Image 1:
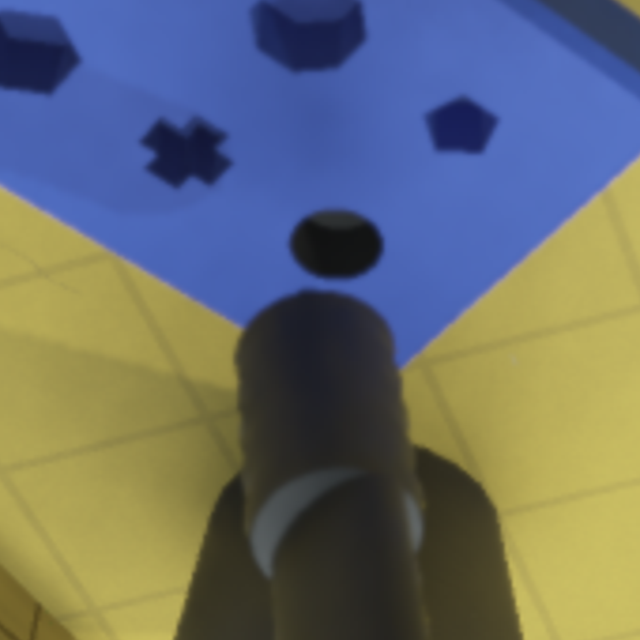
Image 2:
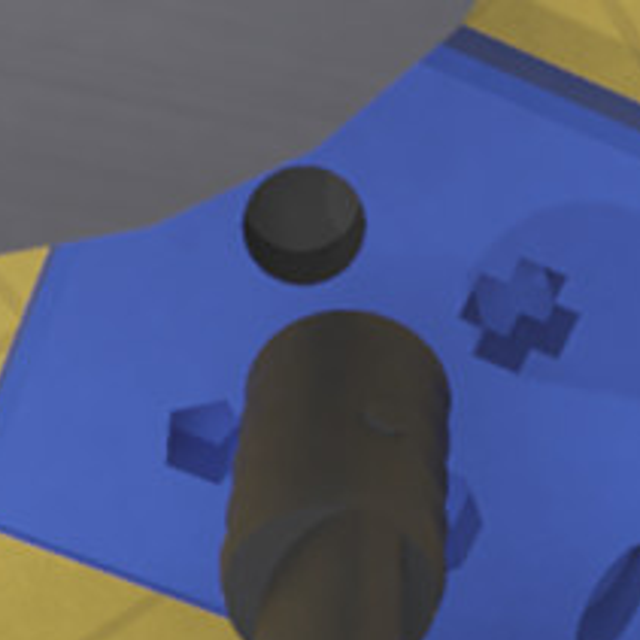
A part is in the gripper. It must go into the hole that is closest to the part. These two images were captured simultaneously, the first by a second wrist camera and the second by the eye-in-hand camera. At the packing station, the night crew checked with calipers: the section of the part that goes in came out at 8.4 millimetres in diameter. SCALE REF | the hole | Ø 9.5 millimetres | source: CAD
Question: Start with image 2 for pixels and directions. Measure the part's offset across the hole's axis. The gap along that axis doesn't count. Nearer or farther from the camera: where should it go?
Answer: nearer
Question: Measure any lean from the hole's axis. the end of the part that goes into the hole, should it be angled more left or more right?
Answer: left
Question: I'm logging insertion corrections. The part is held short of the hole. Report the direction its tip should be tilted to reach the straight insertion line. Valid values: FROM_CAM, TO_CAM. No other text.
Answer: FROM_CAM
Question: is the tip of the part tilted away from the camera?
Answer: no
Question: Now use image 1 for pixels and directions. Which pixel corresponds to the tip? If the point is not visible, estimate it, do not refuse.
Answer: (308, 302)
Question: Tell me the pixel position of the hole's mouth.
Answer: (336, 245)
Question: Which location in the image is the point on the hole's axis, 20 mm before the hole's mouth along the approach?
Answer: (327, 388)
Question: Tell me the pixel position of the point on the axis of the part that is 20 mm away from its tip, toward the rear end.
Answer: (325, 440)
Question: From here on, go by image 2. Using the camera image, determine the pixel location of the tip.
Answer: (352, 341)
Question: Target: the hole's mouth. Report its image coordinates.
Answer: (304, 226)
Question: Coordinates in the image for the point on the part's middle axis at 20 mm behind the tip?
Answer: (339, 493)
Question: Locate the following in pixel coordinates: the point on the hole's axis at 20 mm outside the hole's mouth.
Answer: (312, 318)
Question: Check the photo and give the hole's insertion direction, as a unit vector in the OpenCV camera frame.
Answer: [-0.02, -0.51, 0.86]
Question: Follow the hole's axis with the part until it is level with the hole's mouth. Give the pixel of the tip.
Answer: (344, 277)
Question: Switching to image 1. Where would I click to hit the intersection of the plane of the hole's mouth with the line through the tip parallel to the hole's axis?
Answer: (316, 207)
